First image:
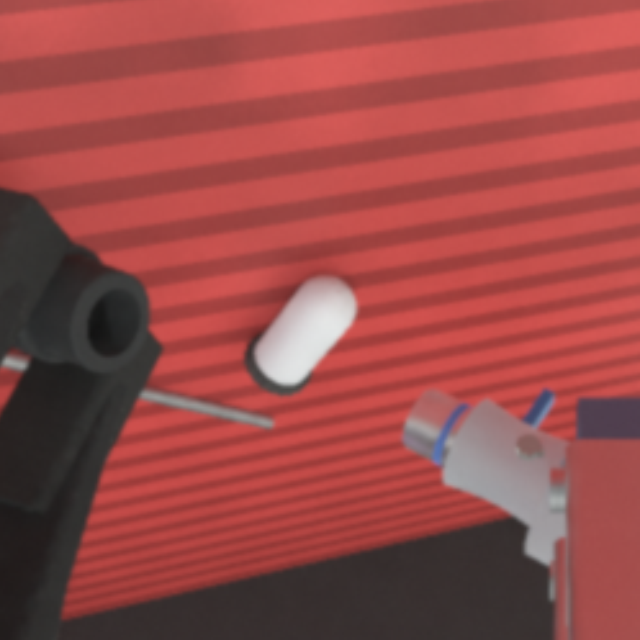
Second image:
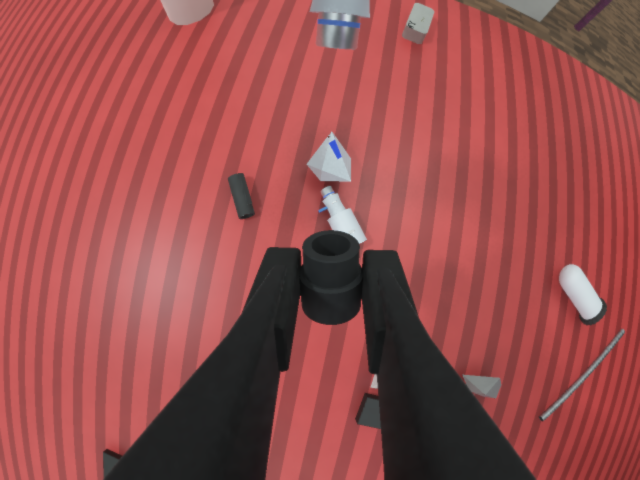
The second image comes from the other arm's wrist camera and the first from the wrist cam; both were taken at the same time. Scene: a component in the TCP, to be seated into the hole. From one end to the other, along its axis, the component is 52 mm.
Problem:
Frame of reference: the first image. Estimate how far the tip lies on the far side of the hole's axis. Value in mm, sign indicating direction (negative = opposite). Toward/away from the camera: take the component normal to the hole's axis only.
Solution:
2.9
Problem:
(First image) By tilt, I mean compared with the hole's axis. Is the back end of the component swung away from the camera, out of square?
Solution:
Yes
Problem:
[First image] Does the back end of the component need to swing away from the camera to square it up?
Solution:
No
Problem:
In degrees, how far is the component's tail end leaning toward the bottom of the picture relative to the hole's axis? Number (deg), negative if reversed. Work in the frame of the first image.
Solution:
5.9
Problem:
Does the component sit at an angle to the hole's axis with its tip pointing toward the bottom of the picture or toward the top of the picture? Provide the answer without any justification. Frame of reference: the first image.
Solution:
up
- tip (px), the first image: [419, 417]
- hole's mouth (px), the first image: [114, 323]
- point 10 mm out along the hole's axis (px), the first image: [165, 343]
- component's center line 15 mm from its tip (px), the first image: [507, 462]
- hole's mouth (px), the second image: [331, 244]
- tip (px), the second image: [336, 47]
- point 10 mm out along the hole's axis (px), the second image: [330, 213]
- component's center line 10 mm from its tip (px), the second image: [340, 7]
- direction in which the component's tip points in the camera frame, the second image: [-0.09, 0.78, 0.62]
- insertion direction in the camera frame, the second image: [0.01, 0.83, 0.56]
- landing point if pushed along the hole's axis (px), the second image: [336, 236]
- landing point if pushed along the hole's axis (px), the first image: [134, 307]
